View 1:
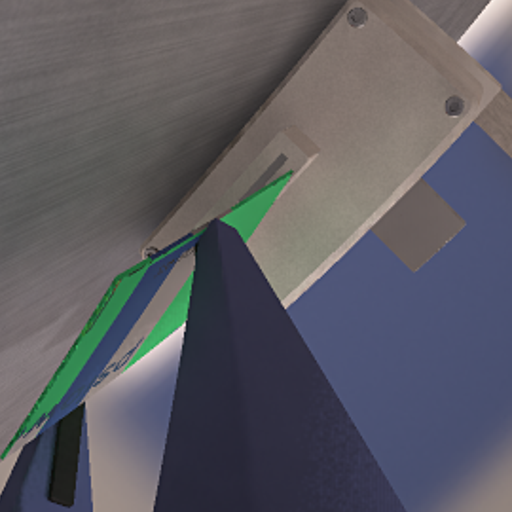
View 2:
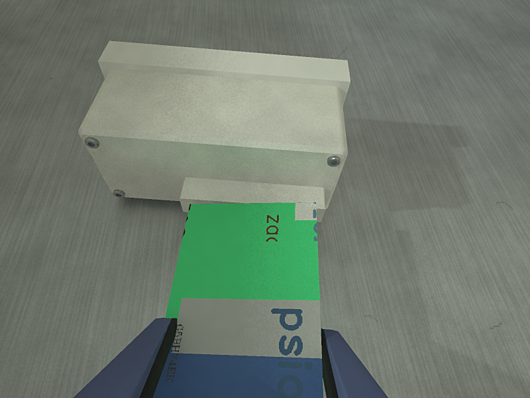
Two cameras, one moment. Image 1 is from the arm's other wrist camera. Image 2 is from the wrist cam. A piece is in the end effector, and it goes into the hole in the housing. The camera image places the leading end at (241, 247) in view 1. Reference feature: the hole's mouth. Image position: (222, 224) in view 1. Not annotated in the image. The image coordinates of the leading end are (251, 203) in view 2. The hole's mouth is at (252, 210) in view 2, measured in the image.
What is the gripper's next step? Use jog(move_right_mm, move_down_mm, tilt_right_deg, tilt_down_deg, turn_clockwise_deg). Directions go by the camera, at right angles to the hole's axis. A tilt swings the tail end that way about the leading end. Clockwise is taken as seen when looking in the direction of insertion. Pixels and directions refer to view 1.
jog(-6.8, -5.1, 0, 0, 9)
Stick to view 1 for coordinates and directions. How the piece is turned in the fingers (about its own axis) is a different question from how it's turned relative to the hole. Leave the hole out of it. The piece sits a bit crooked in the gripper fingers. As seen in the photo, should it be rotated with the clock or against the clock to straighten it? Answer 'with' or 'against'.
with
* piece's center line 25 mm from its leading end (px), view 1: (202, 276)
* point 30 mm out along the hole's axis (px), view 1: (172, 255)
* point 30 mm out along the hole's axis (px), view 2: (246, 273)
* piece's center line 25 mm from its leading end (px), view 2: (246, 257)
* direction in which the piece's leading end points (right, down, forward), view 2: [0.05, -0.83, 0.56]
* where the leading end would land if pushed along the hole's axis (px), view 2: (252, 199)
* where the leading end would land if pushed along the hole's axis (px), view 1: (244, 245)
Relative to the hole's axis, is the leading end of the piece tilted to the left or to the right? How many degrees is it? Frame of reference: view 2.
0 degrees
